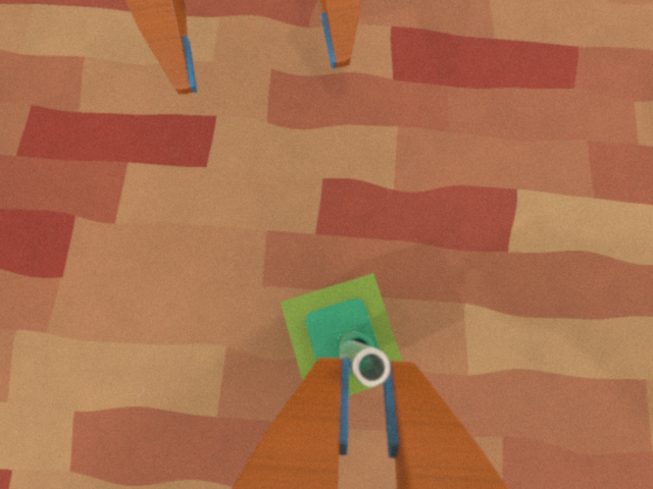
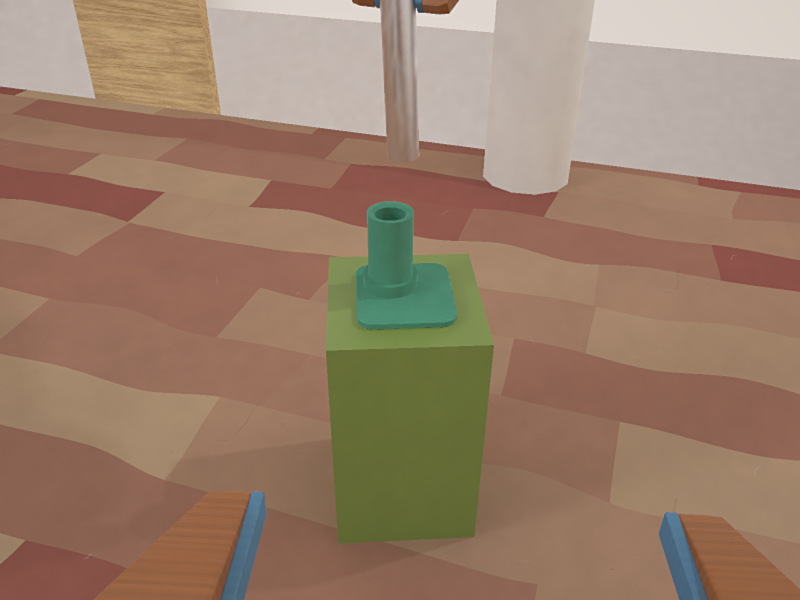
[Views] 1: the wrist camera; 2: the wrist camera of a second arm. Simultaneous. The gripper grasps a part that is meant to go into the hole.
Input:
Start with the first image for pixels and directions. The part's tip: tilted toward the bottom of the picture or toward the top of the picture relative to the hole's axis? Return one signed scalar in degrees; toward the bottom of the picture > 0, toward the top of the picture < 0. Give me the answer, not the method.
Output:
1

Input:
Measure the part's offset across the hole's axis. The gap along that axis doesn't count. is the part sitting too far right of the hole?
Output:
no

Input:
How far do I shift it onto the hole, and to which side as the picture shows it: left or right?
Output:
5 mm to the right

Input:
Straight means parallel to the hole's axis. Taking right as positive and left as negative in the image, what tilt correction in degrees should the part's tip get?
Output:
2°

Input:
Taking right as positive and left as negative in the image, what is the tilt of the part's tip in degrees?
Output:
-2°

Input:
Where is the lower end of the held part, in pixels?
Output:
x=351, y=353

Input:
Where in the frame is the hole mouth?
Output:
x=358, y=350

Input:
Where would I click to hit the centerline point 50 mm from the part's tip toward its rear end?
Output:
x=364, y=362

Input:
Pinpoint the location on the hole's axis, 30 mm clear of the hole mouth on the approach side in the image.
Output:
x=362, y=355

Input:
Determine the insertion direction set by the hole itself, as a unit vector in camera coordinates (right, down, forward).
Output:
[-0.01, 0.17, 0.98]

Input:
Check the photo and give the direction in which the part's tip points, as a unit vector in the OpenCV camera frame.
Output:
[-0.05, 0.19, 0.98]

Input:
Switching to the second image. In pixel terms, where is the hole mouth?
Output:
x=390, y=211

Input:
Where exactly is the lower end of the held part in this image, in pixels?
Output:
x=403, y=155

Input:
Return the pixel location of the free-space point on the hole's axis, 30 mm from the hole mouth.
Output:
x=390, y=137

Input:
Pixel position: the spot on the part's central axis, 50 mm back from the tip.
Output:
x=398, y=12

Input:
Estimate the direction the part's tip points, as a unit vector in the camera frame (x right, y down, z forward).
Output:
[0.04, 0.82, 0.57]

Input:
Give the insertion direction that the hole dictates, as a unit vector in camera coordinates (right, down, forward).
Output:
[-0.01, 0.83, 0.56]

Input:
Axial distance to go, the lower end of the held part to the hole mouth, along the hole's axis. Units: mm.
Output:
24 mm

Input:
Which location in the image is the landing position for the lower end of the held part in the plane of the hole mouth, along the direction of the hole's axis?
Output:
x=402, y=213

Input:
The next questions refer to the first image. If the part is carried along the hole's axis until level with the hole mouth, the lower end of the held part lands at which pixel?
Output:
x=348, y=349
